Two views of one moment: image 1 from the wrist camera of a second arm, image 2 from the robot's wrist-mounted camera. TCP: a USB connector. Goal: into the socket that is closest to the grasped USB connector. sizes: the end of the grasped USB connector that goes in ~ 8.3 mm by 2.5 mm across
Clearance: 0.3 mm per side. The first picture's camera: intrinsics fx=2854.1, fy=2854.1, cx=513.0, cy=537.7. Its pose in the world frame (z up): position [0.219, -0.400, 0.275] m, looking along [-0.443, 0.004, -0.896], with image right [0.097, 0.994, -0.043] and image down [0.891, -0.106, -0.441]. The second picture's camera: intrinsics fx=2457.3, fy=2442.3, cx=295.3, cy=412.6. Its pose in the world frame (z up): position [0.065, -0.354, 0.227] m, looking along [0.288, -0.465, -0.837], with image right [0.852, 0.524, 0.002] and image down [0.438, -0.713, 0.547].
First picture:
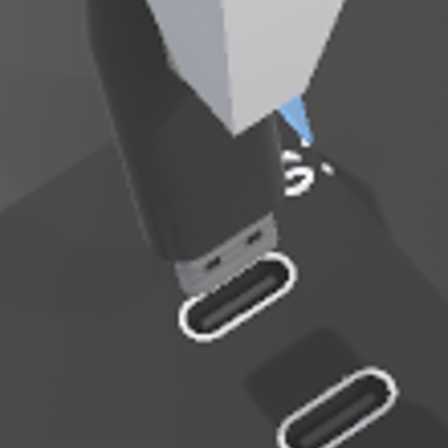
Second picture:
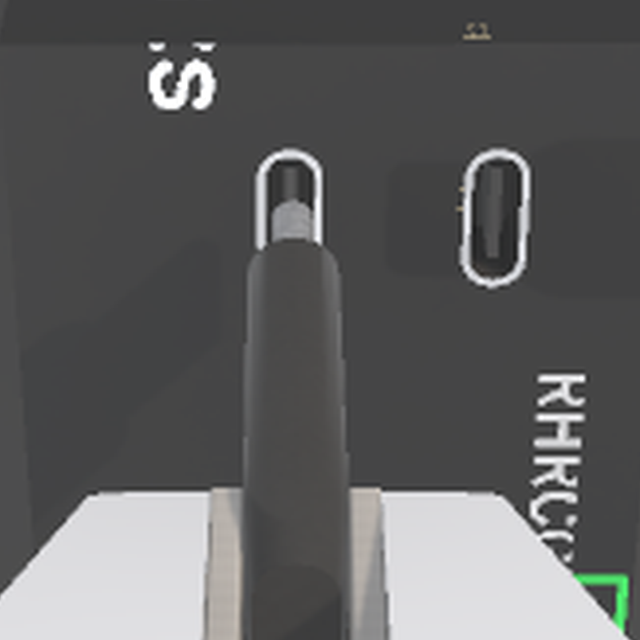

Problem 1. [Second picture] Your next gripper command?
It's lined up and straight, so push it straight in.
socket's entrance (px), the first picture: (237, 296)
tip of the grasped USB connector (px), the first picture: (229, 263)
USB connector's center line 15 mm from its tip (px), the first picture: (201, 150)
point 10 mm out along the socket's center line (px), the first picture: (219, 225)
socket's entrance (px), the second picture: (290, 219)
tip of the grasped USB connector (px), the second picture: (292, 258)
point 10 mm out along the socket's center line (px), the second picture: (290, 298)
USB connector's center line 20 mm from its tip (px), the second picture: (294, 436)
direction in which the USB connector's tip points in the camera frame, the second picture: [-0.01, -0.55, 0.84]
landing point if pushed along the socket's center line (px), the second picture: (292, 219)
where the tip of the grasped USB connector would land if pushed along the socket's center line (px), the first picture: (238, 297)
